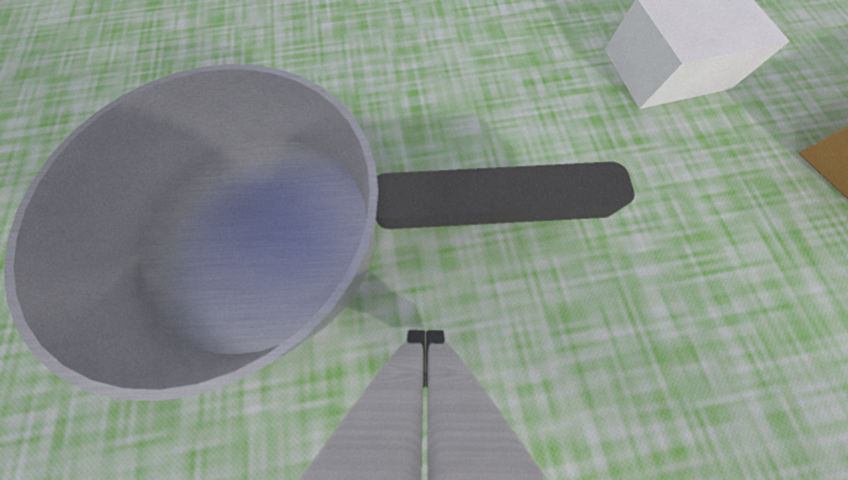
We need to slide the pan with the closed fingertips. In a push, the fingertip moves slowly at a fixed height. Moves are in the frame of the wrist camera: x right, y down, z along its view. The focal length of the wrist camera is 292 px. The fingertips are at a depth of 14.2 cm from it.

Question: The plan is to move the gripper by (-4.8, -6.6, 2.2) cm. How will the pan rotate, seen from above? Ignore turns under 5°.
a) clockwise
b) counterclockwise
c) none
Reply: b
